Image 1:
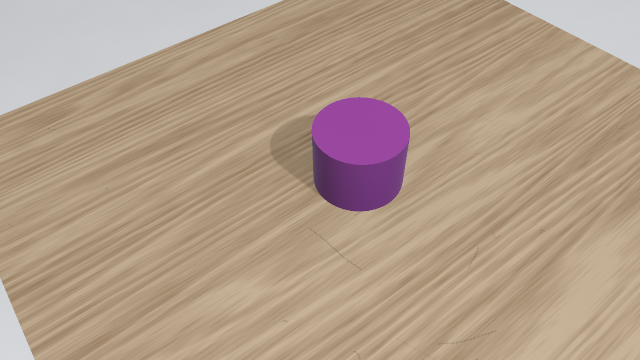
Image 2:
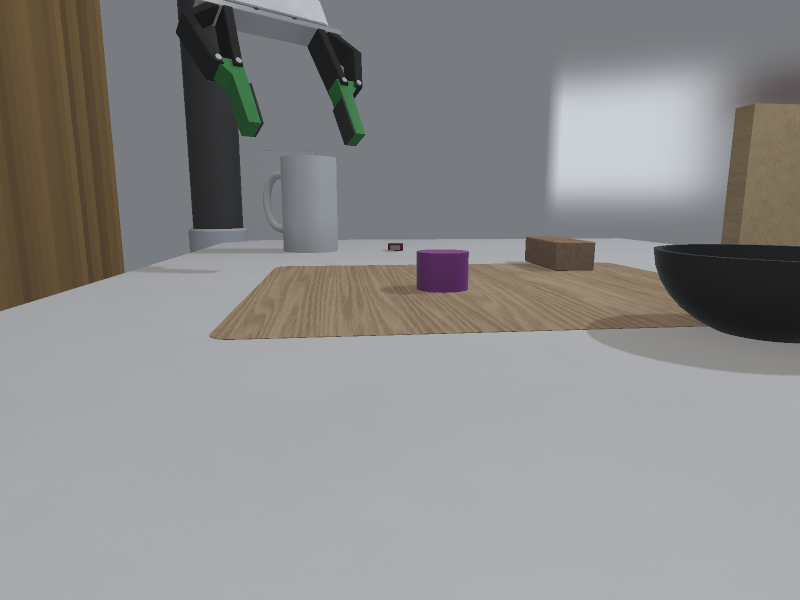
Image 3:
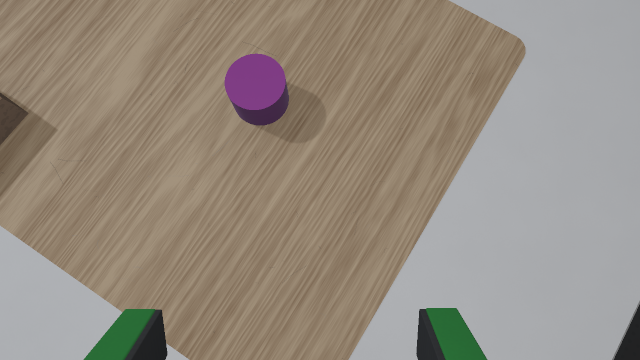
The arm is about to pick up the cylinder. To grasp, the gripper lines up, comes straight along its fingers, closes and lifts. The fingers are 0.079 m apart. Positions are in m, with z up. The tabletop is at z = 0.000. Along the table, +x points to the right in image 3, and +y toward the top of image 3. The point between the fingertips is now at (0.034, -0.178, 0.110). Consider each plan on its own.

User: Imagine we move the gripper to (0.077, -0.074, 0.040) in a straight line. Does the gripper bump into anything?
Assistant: No.

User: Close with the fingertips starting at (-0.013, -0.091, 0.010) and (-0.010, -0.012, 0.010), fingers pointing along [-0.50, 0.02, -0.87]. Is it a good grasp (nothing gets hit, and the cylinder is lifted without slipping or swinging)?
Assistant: Yes.

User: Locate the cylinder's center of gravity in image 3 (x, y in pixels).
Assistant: (258, 90)

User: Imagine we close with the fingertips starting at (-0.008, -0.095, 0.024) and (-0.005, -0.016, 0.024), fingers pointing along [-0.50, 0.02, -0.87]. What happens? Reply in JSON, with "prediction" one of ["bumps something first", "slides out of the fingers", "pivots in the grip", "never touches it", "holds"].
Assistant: {"prediction": "holds"}

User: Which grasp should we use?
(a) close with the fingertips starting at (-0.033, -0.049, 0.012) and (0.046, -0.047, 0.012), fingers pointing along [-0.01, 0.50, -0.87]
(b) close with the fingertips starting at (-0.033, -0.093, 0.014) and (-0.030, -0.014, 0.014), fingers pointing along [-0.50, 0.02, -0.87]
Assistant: (a)

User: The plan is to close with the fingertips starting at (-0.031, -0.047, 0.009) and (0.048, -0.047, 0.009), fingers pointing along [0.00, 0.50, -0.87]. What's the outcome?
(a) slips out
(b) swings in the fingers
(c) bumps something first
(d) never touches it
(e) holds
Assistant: e

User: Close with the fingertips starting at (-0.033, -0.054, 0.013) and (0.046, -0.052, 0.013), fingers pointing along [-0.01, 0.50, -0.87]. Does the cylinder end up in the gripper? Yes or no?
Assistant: Yes

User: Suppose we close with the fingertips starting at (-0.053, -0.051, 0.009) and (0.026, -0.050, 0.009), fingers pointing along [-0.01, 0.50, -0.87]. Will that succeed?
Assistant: Yes.

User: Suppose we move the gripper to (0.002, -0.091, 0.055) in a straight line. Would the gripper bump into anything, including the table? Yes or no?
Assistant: No

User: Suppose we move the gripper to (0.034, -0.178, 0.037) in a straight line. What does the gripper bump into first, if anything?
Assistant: Nothing
